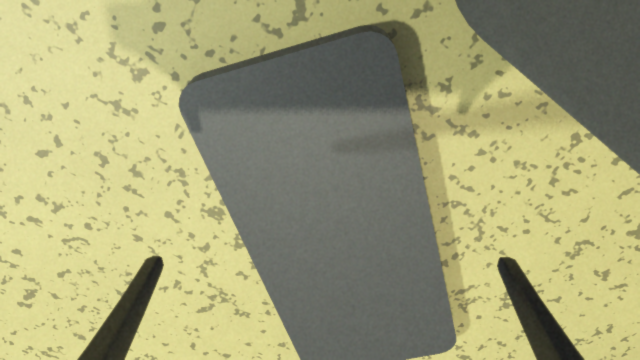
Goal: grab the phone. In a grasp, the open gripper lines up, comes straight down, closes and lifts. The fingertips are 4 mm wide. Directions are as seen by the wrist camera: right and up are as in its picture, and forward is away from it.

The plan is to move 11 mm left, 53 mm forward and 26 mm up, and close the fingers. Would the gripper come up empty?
Yes

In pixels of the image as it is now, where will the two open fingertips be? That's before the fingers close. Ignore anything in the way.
(182, 168) and (412, 168)

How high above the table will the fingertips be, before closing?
4 mm

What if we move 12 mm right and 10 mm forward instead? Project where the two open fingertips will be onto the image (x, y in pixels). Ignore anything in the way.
(216, 255) and (525, 256)

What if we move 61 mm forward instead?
(216, 233) and (436, 233)

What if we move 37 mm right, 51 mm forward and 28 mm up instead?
(308, 161) and (542, 161)

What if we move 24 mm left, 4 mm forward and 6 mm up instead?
(77, 235) and (401, 236)

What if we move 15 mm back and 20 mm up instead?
(140, 187) and (523, 187)
